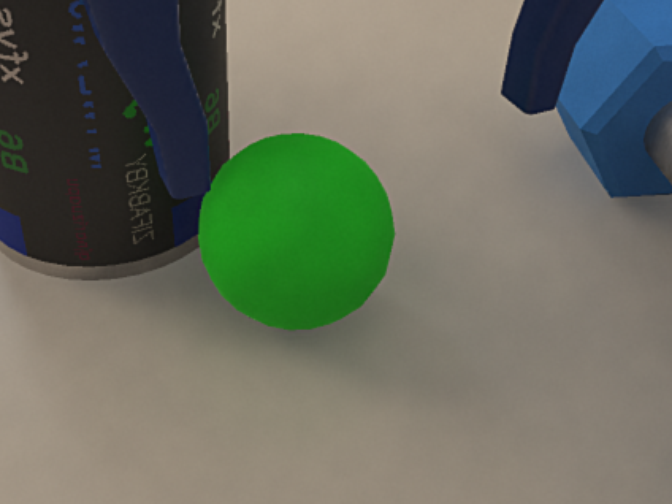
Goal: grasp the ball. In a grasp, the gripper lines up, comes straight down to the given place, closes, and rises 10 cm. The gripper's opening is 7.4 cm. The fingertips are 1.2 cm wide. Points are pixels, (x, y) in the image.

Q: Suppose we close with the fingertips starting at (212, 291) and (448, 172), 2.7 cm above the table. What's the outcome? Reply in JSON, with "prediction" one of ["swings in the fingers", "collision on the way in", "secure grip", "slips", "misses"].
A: {"prediction": "secure grip"}
